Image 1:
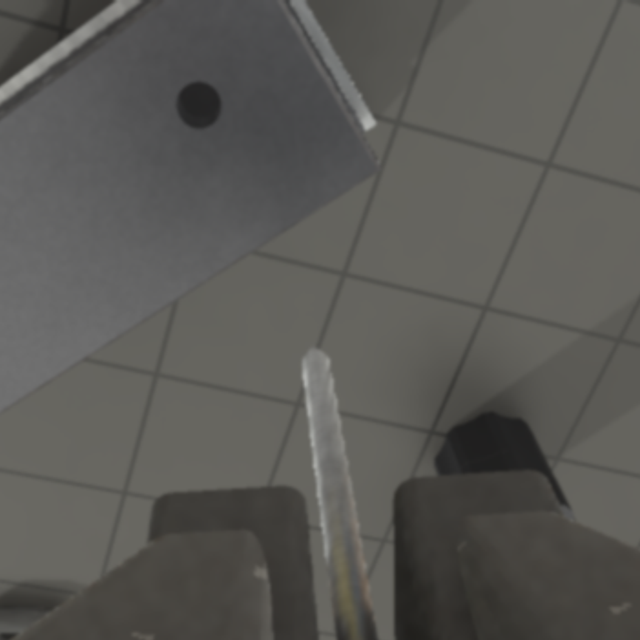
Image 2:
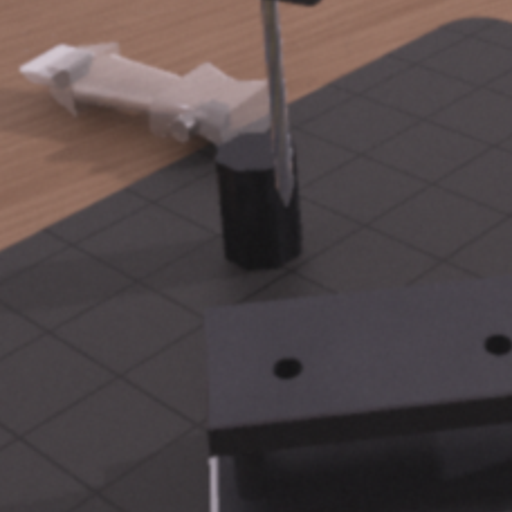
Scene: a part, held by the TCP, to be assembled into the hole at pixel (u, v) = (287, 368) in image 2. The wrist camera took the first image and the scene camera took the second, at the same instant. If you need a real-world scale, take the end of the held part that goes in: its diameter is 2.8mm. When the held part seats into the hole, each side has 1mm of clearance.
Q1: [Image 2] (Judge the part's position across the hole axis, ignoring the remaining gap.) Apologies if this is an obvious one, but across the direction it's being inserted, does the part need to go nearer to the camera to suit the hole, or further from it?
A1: nearer
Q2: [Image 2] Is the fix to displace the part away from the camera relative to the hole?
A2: No
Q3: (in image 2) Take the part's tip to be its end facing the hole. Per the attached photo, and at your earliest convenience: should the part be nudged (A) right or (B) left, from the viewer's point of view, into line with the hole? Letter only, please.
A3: B
